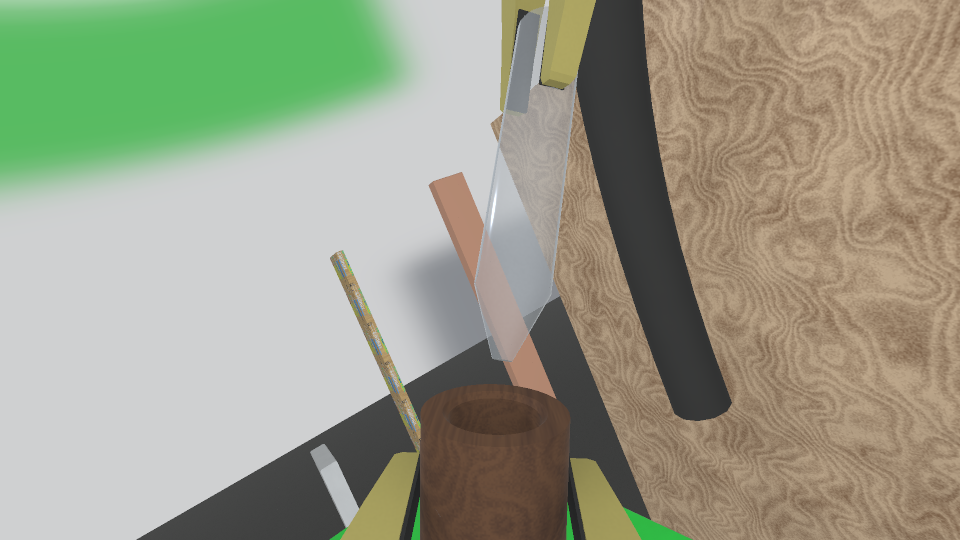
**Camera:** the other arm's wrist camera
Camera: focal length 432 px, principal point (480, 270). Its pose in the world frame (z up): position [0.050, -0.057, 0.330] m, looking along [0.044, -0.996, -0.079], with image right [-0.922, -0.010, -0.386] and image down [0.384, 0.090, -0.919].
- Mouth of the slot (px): (494, 410)
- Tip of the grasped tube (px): (502, 360)
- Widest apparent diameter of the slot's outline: 93 px
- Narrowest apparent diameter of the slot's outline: 38 px
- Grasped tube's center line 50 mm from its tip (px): (529, 171)
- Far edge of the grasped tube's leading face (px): (501, 360)
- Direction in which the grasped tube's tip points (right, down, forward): [-0.16, 0.95, -0.27]
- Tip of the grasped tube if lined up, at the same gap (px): (495, 367)
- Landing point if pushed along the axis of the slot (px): (501, 400)
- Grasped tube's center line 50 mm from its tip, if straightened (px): (506, 143)
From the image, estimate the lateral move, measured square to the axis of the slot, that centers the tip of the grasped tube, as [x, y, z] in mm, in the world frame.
[1.5, 5.5, 0.7]
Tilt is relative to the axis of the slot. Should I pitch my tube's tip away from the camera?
Yes.
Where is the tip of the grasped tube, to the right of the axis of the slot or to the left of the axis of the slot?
Right
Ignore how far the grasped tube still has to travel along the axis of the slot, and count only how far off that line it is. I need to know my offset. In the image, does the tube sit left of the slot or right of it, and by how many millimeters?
Right of it, 1.4 mm
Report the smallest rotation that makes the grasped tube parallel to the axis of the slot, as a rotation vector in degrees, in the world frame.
[-19, 8, -8]
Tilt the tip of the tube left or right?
Right
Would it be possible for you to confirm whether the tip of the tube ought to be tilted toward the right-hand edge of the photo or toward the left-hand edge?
It ought to be tilted toward the right-hand edge.
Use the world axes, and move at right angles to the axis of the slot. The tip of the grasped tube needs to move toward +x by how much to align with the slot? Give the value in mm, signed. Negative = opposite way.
+1.5
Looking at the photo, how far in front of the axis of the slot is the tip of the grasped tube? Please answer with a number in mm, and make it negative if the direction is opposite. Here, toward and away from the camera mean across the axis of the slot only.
-5.6
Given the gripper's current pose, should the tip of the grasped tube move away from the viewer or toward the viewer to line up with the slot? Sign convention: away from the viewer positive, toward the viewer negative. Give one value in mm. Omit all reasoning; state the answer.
-5.6
